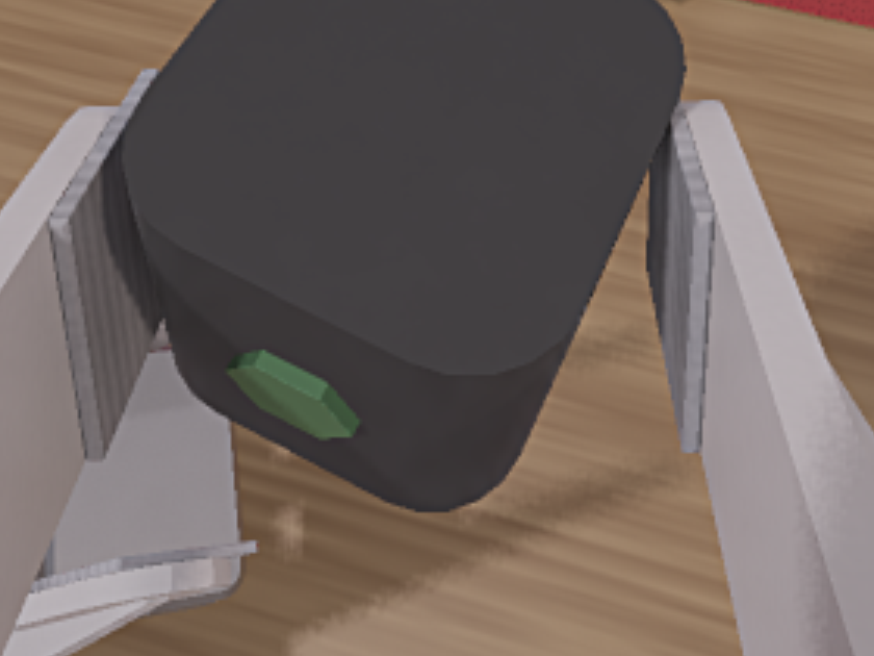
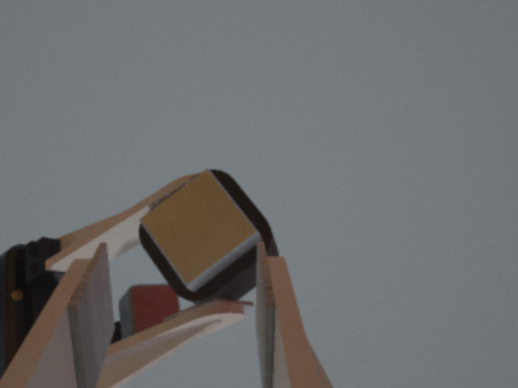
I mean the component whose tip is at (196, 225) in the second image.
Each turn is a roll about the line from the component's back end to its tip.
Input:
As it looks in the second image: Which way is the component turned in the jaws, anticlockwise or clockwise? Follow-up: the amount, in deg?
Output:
anticlockwise, 25.5°

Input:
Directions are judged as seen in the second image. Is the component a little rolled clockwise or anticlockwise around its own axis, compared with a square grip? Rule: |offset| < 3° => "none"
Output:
anticlockwise

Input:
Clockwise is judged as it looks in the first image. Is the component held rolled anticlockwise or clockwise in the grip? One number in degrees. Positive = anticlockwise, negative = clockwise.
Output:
-25.5
